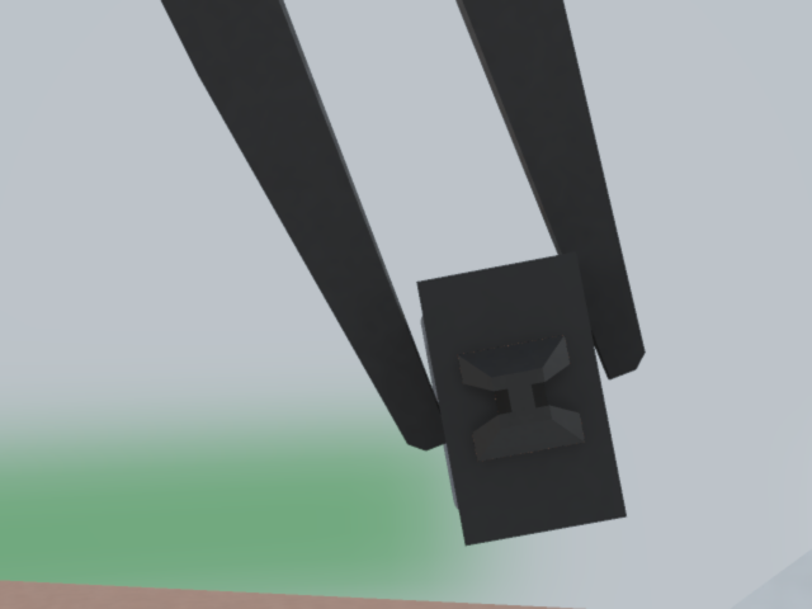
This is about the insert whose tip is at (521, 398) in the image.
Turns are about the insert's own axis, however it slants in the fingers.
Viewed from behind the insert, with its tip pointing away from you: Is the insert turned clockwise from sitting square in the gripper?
No

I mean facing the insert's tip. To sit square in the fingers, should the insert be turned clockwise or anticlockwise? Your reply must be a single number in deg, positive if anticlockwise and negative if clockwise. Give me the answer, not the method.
11

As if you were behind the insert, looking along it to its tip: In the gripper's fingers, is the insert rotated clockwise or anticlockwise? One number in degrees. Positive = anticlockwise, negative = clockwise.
11
